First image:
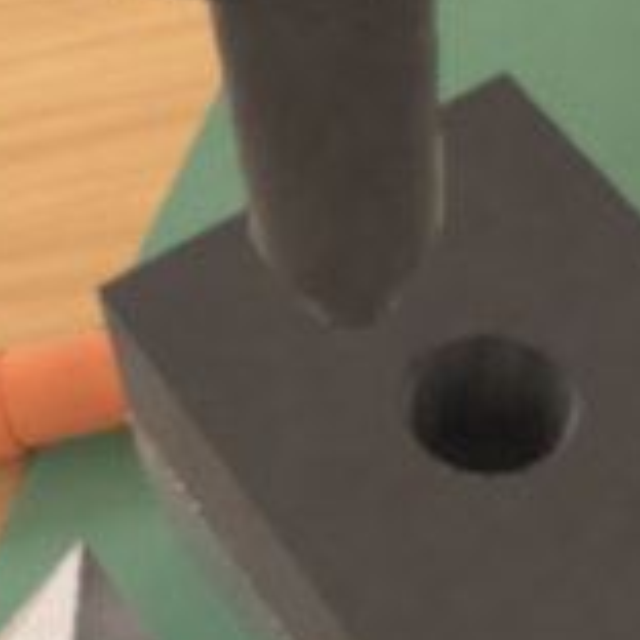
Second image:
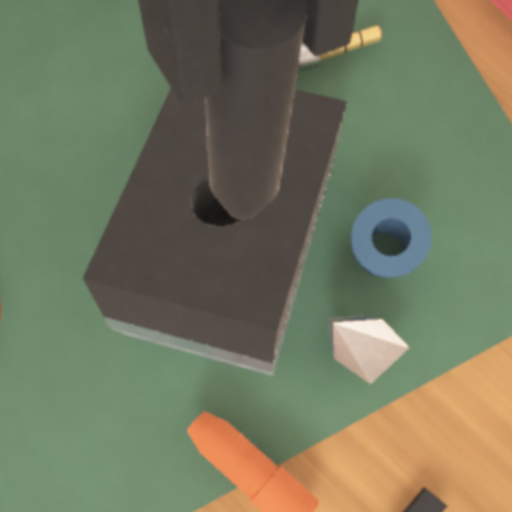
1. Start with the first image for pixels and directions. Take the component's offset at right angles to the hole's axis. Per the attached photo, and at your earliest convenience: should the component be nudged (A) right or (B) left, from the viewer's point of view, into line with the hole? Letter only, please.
A
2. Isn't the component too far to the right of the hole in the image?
No
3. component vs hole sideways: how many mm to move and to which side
18 mm, right
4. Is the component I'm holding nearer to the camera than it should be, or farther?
It's farther than it should be.
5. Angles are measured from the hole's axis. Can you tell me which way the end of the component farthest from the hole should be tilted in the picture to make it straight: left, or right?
Right
